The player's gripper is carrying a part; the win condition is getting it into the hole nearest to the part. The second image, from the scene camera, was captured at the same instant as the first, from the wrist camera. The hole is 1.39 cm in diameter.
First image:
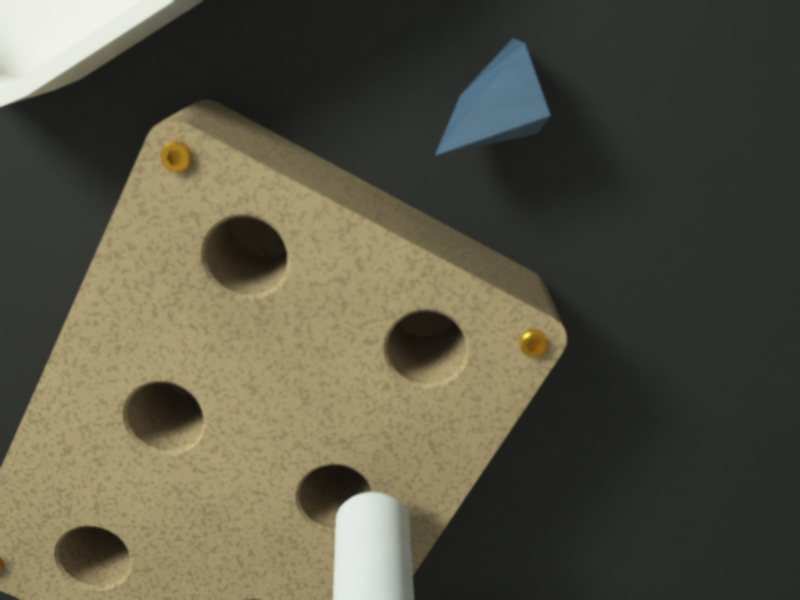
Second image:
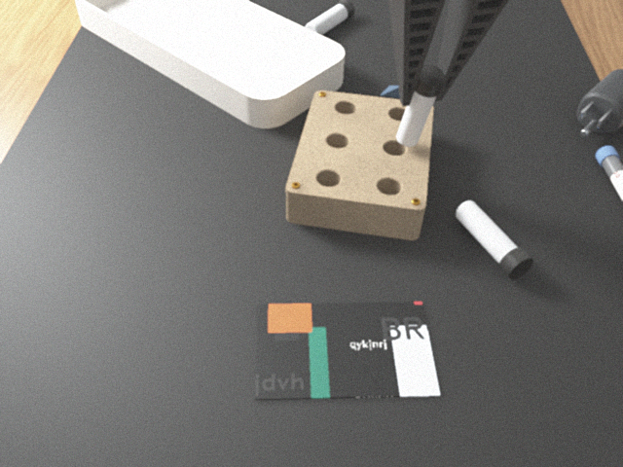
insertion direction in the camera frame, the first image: [0.01, -0.35, 0.94]
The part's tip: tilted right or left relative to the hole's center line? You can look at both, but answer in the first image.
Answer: left
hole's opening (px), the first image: (335, 498)
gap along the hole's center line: 4.9 mm
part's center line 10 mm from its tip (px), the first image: (373, 558)
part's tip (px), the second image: (407, 139)
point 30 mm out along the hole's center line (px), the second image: (401, 106)
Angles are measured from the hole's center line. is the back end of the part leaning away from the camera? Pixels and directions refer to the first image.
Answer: yes
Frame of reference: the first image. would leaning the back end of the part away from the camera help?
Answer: no
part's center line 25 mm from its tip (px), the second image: (418, 109)
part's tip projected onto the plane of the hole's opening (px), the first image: (373, 500)
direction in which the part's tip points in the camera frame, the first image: [-0.04, -0.52, 0.85]
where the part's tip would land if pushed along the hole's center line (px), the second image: (406, 145)
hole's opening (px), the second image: (395, 147)
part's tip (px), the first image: (372, 516)
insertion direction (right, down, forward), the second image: [-0.02, 0.68, 0.73]
